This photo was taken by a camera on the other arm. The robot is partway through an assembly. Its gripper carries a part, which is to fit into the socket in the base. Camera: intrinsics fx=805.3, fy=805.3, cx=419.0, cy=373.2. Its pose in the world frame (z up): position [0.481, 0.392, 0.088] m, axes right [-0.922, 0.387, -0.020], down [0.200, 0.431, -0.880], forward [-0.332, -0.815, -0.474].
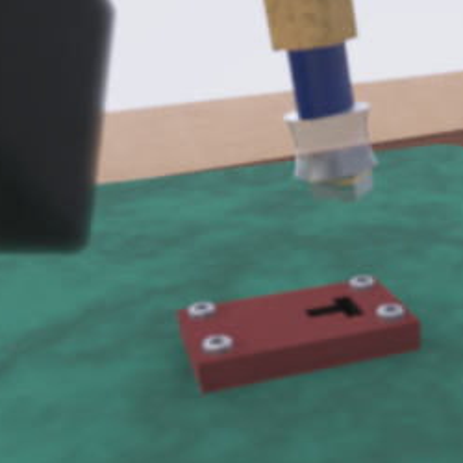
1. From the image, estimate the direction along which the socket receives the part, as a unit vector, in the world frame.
[0.00, 0.00, -1.00]
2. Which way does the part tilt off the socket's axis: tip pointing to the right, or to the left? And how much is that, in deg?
5° right
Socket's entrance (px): (332, 309)
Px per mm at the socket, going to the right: 4.0
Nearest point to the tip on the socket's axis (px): (323, 195)
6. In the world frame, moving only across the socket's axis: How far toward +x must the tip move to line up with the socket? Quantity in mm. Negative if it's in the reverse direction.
3
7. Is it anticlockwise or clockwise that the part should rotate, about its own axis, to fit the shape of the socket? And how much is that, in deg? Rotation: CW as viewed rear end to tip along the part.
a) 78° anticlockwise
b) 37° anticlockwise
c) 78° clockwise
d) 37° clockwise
b
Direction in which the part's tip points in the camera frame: [0.12, 0.89, 0.44]
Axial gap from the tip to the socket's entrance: 29 mm
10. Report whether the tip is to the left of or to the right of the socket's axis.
Right
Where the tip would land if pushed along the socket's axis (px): (348, 310)
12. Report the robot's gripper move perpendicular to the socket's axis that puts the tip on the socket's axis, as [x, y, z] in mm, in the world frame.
[3.4, -2.6, 0.0]
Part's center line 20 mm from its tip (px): (326, 106)
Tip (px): (340, 196)
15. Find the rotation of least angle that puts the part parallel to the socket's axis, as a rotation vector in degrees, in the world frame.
[-4, -4, 0]
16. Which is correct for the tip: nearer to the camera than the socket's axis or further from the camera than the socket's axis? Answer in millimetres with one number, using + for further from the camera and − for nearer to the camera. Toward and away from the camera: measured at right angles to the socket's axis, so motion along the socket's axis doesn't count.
-2
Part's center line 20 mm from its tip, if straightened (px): (334, 106)
